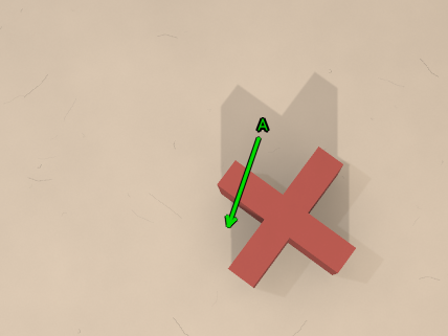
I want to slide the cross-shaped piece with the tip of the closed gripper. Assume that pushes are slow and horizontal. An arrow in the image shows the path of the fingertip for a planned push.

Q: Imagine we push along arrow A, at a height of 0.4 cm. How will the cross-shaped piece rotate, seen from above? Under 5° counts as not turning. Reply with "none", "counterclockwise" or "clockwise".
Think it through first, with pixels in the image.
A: The push goes from (258, 138) to (228, 225).
In the image, it goes mostly down.
The center of mass is at (285, 219).
The push's line passes left of the center of mass.
Pushing down, left of the center of mass, turns it counterclockwise.
Answer: counterclockwise
